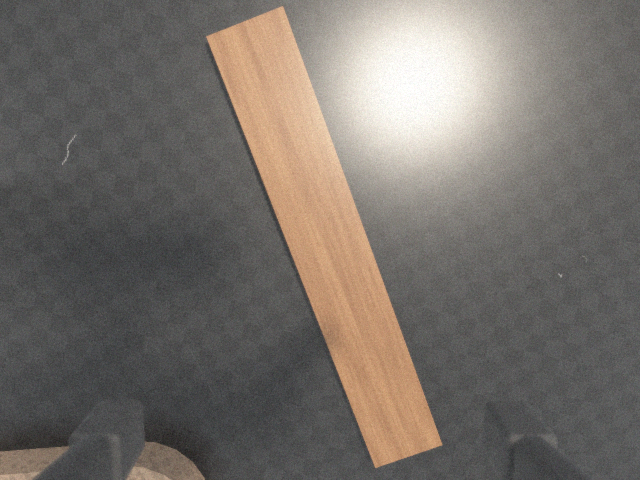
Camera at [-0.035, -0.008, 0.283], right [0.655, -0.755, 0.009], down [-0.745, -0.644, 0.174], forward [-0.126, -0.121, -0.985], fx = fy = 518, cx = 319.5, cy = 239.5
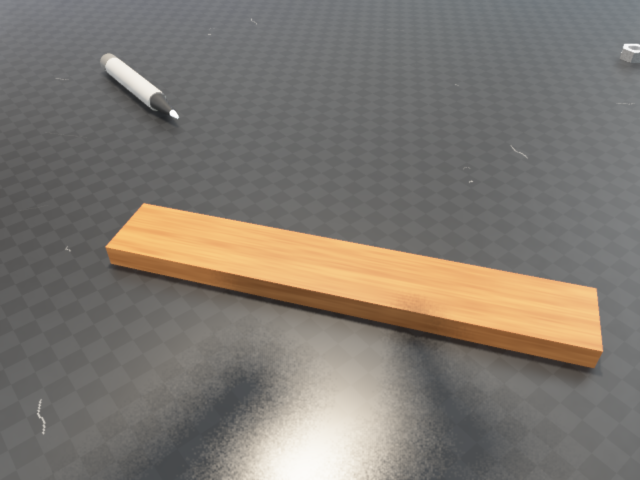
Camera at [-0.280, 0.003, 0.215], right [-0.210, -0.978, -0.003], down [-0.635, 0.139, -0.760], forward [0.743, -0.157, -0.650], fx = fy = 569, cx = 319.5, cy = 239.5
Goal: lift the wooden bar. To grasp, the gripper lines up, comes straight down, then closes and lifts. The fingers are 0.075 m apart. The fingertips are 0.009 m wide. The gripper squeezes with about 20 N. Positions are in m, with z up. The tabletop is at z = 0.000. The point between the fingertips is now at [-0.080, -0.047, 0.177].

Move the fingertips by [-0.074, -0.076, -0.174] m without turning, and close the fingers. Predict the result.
A finger hits the wooden bar on the way in.
